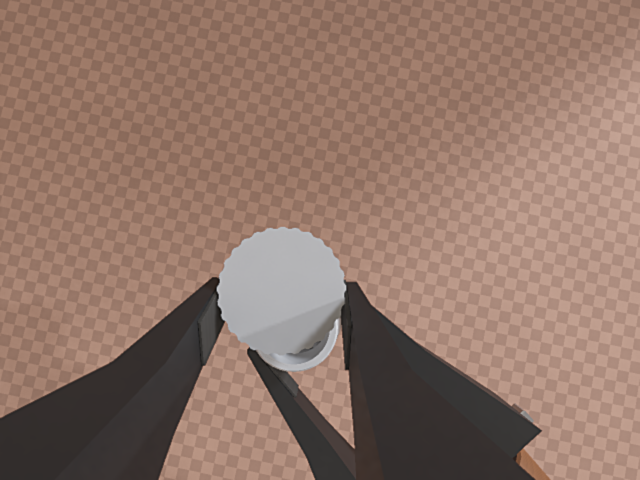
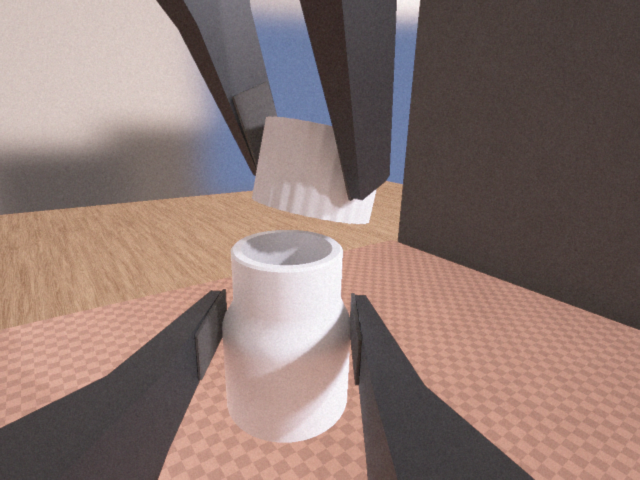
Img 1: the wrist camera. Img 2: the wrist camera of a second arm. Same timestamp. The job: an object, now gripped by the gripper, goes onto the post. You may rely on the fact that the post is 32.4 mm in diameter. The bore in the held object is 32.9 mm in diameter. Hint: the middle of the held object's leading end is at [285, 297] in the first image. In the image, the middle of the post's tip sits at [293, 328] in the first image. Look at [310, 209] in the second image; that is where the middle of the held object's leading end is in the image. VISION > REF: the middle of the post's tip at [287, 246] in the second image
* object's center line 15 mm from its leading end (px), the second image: [320, 161]
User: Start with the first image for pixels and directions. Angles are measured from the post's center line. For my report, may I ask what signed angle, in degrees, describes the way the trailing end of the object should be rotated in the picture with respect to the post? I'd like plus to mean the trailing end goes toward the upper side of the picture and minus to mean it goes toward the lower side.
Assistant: -14°
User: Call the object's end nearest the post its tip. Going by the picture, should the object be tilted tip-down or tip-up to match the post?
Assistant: tip-up
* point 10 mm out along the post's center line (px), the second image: [287, 214]
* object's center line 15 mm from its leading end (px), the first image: [283, 292]
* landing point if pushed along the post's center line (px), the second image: [310, 235]
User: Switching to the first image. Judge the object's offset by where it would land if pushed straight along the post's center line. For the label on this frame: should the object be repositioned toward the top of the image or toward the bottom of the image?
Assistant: Bottom
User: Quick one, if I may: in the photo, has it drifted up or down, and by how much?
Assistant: Up, 12 mm
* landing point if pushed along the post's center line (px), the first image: [287, 294]
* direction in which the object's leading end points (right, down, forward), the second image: [-0.20, 0.96, 0.17]
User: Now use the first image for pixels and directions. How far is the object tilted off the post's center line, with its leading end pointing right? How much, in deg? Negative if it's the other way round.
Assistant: -1
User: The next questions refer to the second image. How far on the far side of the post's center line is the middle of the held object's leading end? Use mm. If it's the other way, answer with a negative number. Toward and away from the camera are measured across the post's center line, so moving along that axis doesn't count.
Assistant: 10
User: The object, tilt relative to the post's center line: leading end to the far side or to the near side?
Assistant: near side
